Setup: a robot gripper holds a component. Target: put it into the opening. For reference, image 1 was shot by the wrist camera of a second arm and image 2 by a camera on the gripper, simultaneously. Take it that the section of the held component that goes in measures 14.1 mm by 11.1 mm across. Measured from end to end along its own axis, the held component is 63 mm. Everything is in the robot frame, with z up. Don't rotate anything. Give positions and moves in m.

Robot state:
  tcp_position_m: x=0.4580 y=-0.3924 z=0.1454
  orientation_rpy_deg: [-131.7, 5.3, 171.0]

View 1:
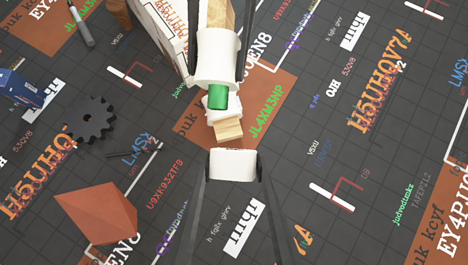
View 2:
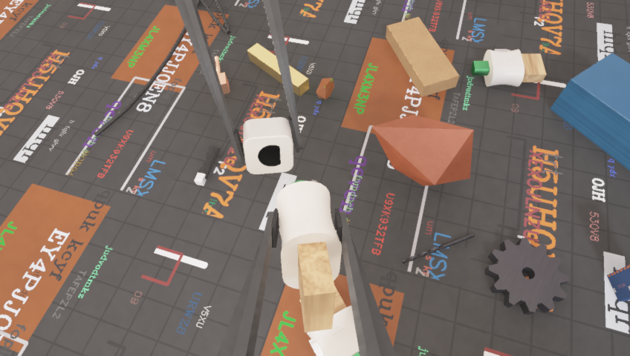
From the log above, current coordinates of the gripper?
x=0.4580 y=-0.3924 z=0.1454
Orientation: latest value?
[-131.7, 5.3, 171.0]
